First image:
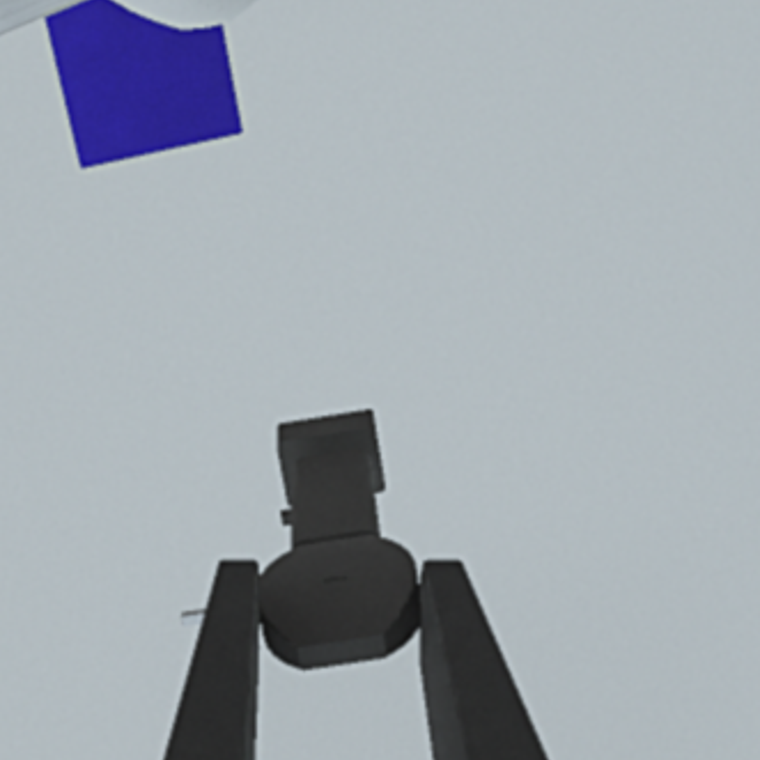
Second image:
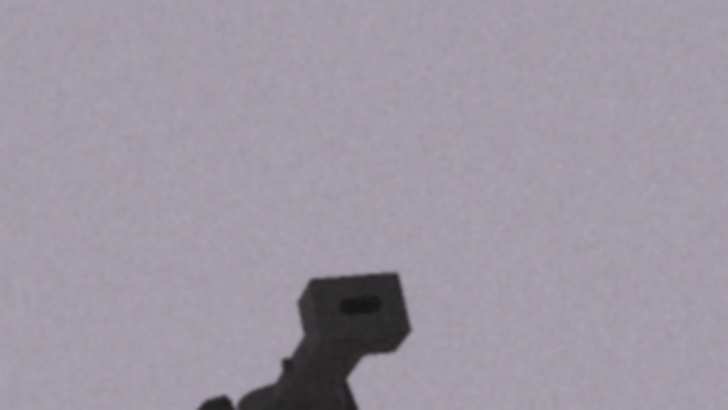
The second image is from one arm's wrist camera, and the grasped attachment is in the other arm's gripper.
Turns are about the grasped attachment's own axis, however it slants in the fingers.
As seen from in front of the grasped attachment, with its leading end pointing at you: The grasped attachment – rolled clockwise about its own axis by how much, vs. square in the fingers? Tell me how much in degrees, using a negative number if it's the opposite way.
10

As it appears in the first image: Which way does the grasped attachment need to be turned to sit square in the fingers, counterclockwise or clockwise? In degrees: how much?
10° clockwise

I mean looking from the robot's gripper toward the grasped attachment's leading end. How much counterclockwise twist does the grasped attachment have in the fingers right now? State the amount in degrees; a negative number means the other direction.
10
